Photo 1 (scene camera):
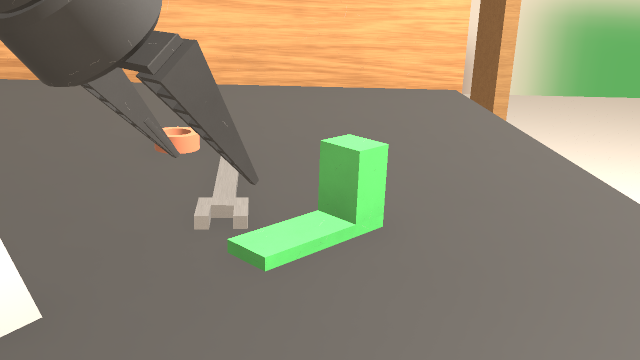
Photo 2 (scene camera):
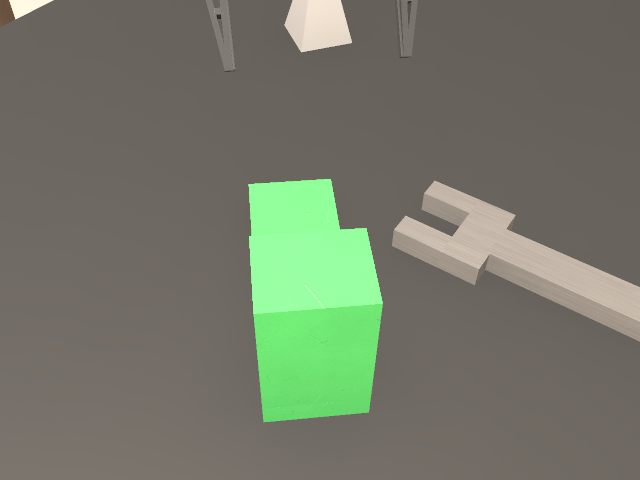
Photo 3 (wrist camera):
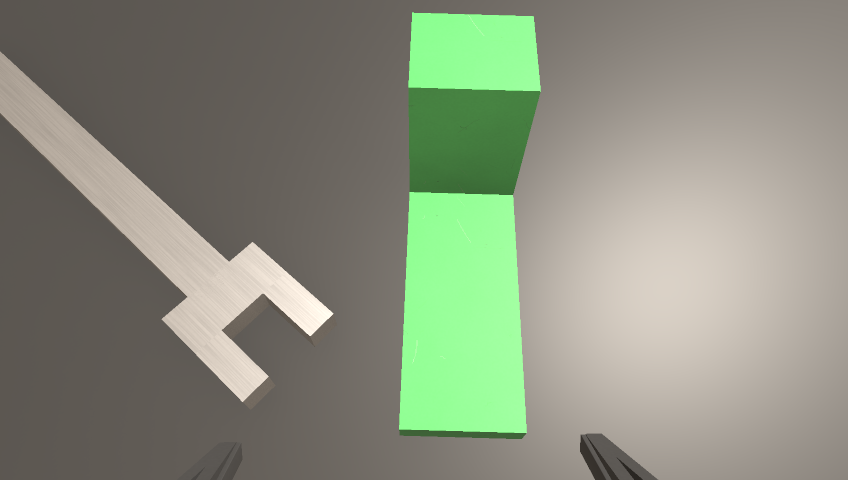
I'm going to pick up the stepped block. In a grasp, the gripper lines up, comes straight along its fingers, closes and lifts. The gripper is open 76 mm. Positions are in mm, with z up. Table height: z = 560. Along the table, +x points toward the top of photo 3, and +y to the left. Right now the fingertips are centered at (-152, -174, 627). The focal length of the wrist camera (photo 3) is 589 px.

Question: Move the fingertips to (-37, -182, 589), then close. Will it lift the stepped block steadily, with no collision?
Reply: Yes

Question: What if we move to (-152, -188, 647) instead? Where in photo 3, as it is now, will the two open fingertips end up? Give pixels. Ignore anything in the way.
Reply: (291, 434) and (677, 425)
